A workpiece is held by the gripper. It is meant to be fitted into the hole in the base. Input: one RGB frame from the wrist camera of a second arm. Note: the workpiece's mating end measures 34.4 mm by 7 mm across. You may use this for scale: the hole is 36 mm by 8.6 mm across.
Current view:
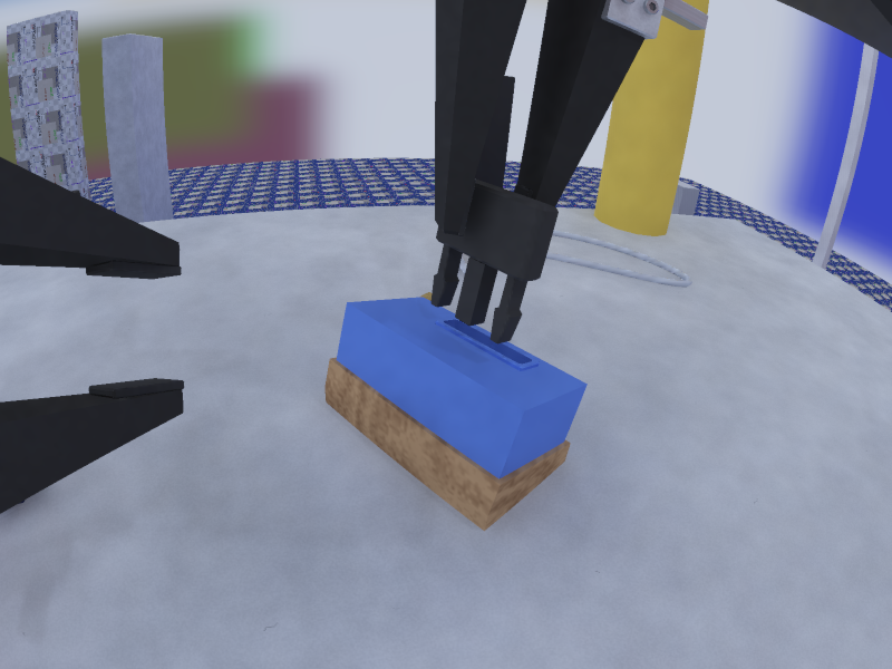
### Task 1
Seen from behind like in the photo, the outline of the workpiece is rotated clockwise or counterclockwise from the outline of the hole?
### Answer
clockwise
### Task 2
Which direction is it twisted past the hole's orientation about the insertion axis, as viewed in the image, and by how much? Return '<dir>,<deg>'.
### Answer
clockwise,3
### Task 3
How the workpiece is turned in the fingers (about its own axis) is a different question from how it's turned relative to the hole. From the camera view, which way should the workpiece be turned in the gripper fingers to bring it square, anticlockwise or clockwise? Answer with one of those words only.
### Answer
clockwise
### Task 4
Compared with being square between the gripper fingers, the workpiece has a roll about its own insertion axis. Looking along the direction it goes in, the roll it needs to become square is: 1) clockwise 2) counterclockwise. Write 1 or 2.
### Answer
1
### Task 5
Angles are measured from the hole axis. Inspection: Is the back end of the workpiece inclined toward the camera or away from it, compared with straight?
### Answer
The back end is inclined 5° toward the camera.
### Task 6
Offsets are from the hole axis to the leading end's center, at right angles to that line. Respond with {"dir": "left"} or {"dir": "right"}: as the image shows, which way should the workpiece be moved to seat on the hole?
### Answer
{"dir": "right"}
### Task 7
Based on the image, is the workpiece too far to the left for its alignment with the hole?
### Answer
Yes
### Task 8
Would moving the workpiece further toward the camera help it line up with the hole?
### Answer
No
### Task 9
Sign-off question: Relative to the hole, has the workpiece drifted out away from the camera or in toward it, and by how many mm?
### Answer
In toward the camera, 10 mm
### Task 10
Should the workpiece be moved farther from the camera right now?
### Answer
Yes
